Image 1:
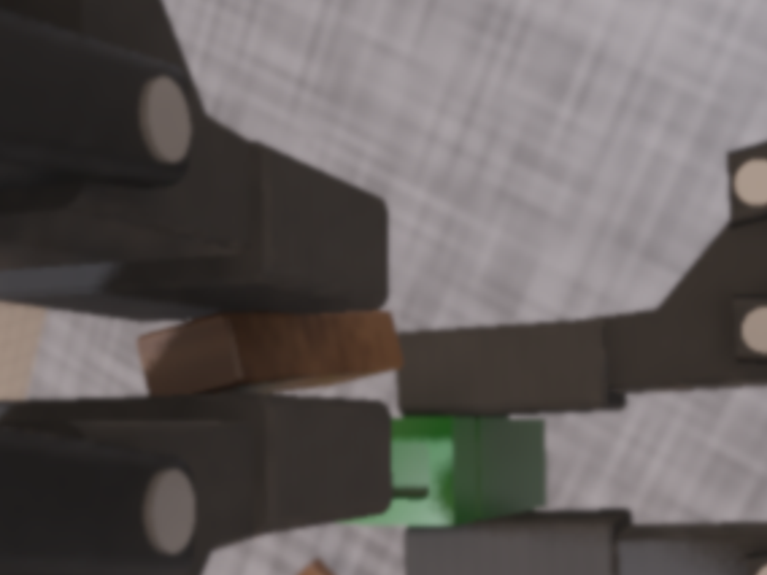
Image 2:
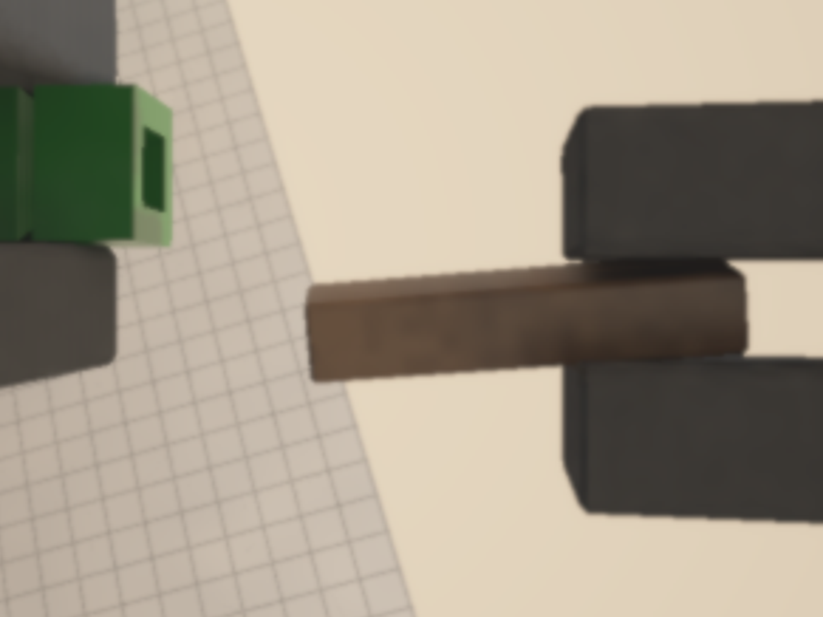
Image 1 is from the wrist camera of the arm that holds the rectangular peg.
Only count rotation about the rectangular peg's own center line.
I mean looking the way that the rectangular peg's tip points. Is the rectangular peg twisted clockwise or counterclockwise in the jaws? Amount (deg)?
counterclockwise, 11°
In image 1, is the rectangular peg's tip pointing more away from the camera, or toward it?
away
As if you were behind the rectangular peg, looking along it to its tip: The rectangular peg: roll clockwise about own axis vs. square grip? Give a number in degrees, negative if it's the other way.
-11
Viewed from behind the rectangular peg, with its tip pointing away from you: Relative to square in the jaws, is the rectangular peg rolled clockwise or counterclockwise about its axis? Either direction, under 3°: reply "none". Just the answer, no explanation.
counterclockwise
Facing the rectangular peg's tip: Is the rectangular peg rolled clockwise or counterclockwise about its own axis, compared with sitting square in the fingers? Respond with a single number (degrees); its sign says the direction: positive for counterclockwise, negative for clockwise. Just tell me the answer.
-11
